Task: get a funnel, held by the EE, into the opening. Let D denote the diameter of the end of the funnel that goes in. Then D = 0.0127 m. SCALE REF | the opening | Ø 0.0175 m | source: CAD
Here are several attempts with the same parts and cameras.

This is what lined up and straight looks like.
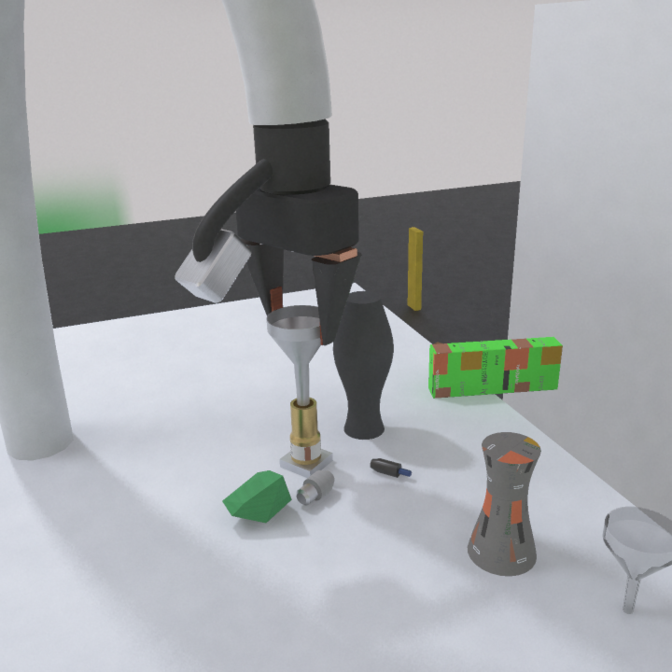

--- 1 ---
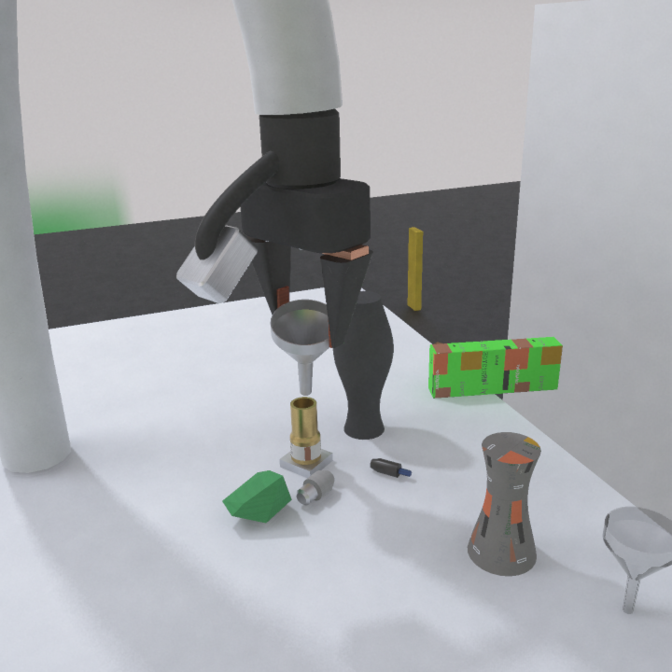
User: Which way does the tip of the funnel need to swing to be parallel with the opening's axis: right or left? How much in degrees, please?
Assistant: right, 1 degree
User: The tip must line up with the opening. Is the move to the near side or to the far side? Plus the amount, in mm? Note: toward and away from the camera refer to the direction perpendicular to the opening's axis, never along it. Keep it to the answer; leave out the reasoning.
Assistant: far side, 2.3 mm
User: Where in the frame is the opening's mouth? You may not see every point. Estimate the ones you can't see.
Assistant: [303, 403]
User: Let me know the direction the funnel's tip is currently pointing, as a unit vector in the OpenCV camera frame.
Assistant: [-0.02, 0.72, 0.69]

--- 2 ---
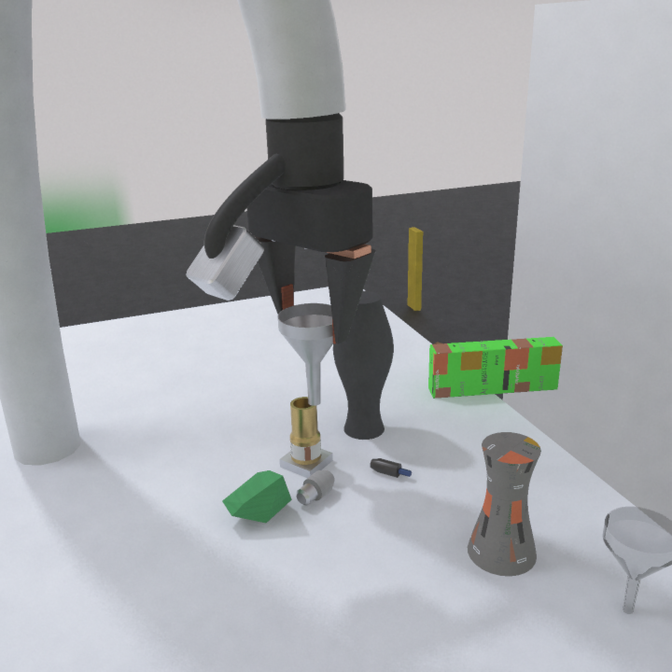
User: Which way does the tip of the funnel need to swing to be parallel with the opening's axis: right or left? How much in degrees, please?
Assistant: 0 degrees
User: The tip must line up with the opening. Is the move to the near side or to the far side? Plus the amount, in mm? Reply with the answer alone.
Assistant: far side, 8.5 mm
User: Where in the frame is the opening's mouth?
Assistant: [303, 403]
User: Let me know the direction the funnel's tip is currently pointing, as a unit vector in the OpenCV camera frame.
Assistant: [0.03, 0.91, 0.40]

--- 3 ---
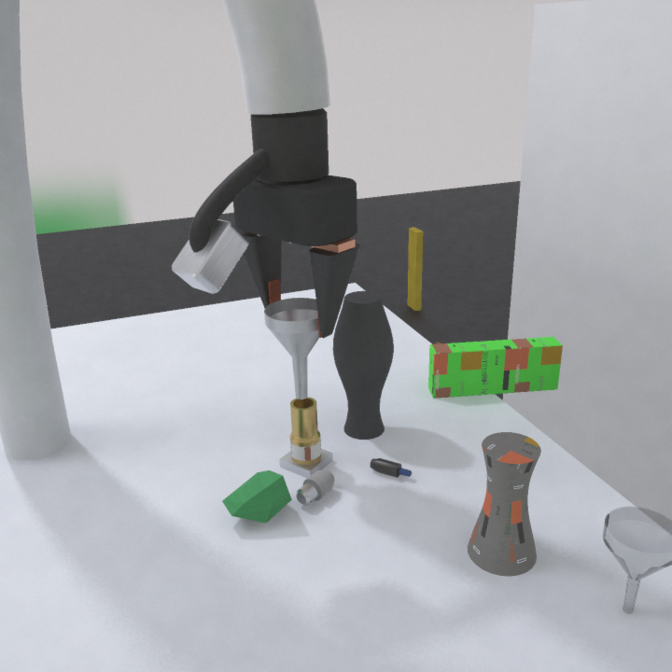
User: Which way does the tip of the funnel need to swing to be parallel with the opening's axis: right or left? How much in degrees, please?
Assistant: 0 degrees
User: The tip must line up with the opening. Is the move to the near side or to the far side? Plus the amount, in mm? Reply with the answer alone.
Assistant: far side, 1.5 mm
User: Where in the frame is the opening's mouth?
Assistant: [303, 403]
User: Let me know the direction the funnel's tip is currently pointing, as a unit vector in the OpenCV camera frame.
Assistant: [0.03, 0.91, 0.40]

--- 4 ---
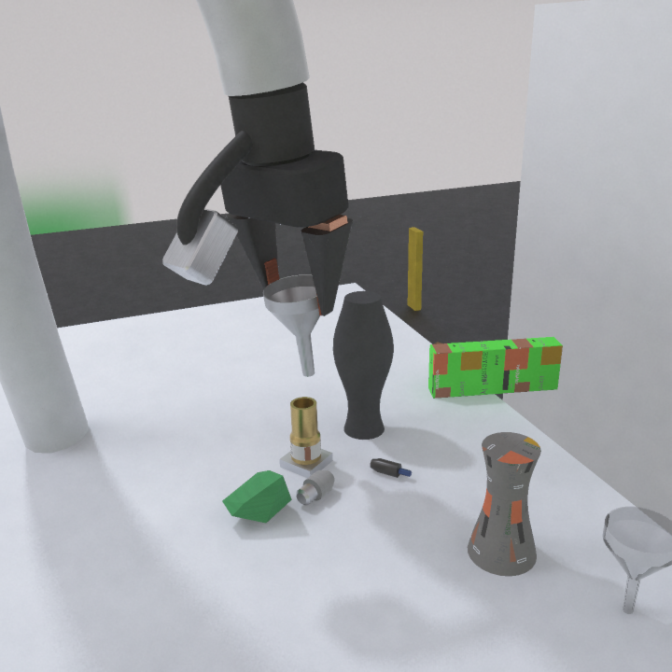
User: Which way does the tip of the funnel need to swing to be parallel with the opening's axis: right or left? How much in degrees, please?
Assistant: left, 5 degrees
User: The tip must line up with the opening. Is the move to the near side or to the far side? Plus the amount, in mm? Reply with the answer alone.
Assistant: near side, 5.1 mm
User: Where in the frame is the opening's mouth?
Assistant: [303, 403]
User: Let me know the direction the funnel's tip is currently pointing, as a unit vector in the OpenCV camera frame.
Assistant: [0.11, 0.88, 0.47]
